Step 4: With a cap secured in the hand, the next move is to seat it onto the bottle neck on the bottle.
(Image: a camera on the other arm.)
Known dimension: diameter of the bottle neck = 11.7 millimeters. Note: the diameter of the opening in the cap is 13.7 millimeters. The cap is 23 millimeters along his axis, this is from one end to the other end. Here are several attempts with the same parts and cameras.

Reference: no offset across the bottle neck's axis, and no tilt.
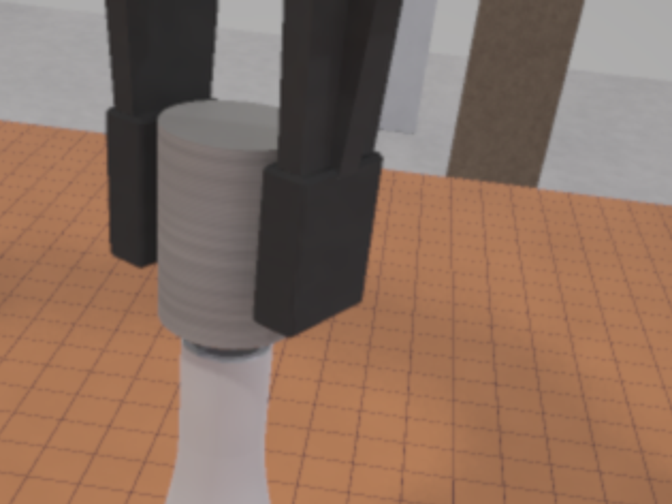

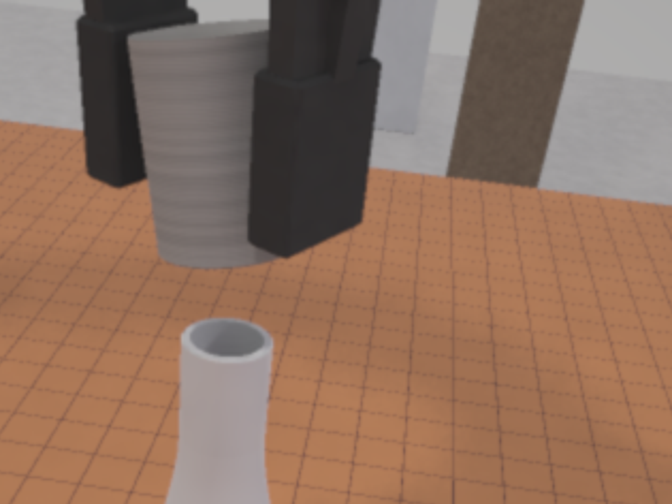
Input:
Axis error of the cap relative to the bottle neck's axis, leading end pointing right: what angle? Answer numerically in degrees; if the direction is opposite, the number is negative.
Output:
8.8

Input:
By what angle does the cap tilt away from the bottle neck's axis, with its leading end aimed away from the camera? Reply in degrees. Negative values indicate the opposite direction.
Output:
-6.7

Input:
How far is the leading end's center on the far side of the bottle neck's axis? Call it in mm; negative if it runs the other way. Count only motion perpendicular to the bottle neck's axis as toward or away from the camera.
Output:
0

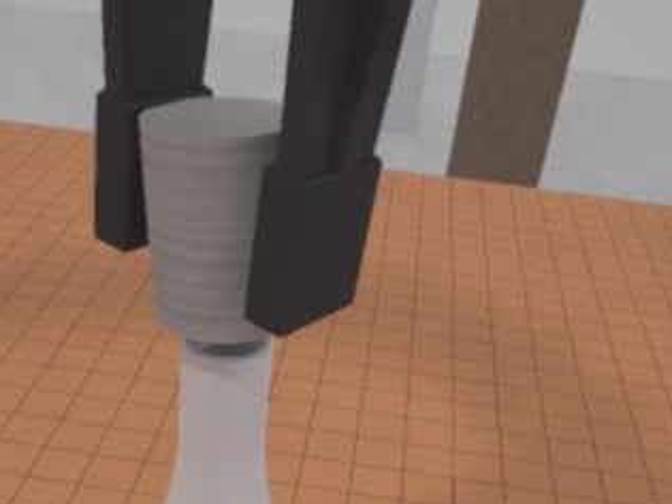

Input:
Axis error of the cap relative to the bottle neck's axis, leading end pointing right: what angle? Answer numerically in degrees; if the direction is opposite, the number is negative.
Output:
4.4

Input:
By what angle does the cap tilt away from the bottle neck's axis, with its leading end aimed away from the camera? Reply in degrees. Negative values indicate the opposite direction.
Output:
-1.9

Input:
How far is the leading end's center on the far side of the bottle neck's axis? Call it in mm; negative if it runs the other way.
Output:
0

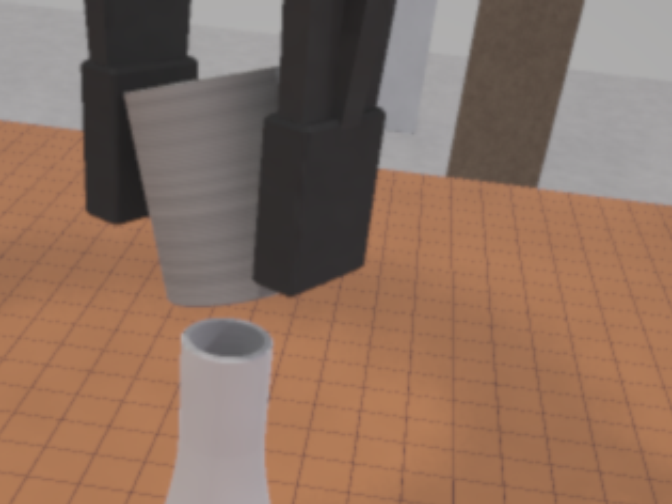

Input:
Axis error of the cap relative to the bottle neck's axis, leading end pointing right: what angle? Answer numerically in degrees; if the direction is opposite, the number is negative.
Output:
13.4

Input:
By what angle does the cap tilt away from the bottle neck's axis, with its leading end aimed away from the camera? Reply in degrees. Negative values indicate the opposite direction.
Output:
-13.0

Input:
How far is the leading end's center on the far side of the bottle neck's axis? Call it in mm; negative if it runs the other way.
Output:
-1

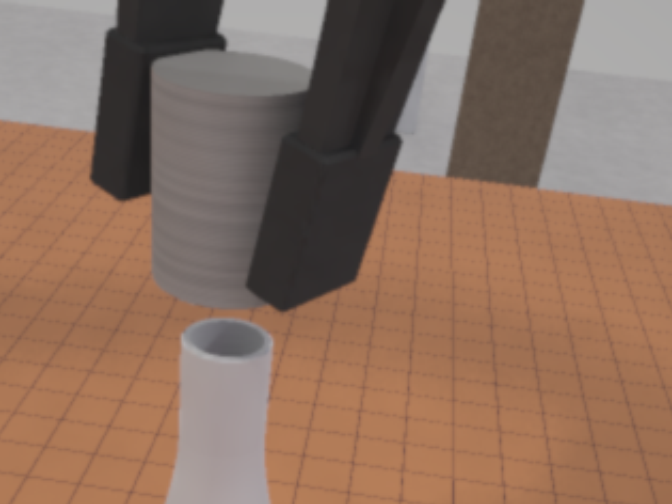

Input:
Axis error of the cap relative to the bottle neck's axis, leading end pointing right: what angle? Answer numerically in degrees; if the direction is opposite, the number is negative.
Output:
-0.1

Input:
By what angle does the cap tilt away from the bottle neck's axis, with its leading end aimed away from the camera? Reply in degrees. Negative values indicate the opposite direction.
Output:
0.0

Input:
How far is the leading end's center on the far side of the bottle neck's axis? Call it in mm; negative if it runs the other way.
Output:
-1

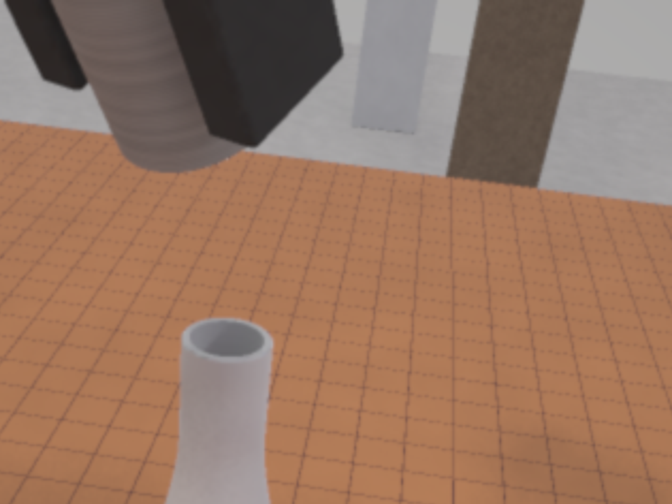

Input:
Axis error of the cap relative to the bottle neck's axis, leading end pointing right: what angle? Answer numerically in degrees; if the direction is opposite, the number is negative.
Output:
18.7

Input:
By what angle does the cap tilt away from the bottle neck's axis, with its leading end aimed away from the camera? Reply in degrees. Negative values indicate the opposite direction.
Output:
19.9

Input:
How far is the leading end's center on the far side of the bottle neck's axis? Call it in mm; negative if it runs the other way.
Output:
-6

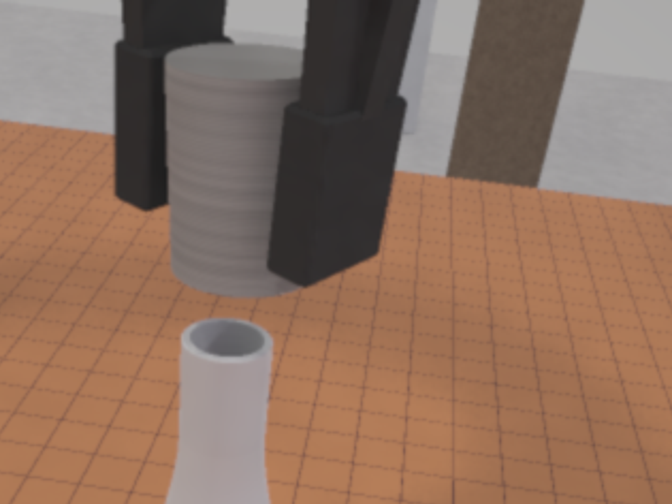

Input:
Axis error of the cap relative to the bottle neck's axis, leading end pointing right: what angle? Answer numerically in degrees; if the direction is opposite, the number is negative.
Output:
2.3

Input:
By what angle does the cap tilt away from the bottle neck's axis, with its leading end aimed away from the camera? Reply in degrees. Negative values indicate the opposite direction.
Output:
-1.6

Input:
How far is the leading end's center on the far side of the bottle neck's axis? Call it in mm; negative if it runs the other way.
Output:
0

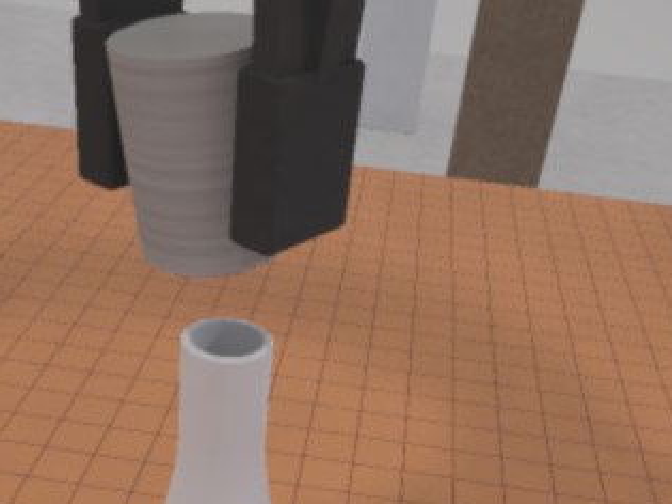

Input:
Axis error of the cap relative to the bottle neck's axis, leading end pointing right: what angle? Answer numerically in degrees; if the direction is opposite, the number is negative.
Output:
8.4

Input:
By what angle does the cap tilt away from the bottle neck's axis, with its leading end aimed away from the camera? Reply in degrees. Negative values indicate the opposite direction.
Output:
2.5

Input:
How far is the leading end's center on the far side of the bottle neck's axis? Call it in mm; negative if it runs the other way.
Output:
1
